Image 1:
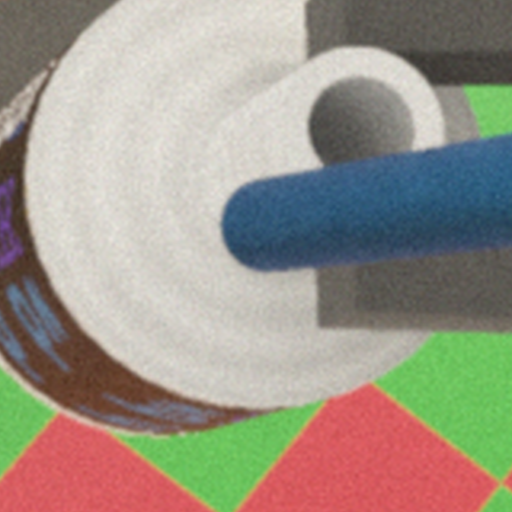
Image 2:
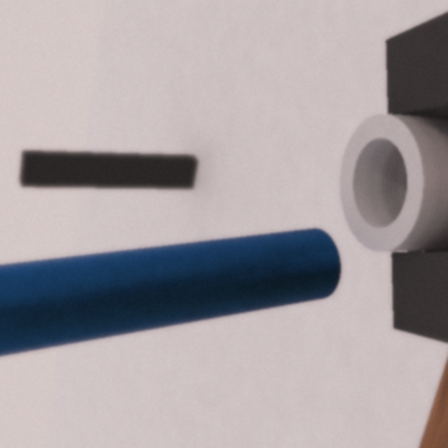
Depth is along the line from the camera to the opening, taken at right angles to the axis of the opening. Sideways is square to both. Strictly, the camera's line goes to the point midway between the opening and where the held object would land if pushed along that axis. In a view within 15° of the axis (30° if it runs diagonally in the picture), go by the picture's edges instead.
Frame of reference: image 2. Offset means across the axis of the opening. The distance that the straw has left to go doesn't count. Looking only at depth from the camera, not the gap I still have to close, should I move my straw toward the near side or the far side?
Toward the near side.
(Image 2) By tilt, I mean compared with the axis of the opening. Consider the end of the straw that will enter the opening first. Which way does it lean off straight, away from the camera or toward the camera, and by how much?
Away from the camera, 6°
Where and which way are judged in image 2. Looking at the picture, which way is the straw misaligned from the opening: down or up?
Down
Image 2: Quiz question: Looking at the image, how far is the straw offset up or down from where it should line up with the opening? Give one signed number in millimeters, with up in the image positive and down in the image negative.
-10.2 mm
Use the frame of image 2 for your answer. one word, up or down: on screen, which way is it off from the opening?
down
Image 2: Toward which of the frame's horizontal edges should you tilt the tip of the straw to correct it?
Toward the bottom edge
